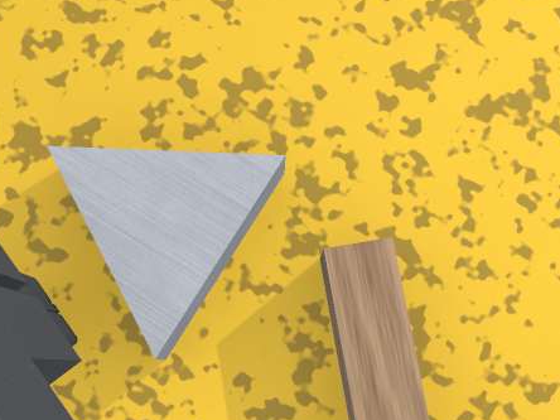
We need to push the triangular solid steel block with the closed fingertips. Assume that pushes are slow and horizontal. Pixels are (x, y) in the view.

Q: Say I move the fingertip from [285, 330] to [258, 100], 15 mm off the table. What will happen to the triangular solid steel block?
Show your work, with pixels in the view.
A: In the view, it goes mostly up.
The center of mass is at [167, 224].
The push's line passes right of the center of mass.
Pushing up, right of the center of mass, turns it counterclockwise.
Answer: It slides, and turns counterclockwise by about 30° (seen from above).
